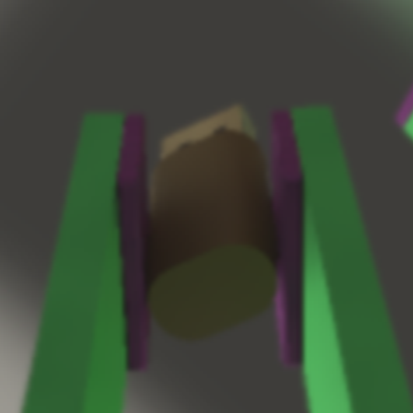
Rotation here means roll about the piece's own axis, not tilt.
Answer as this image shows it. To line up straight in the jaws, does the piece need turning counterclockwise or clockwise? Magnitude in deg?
25° clockwise
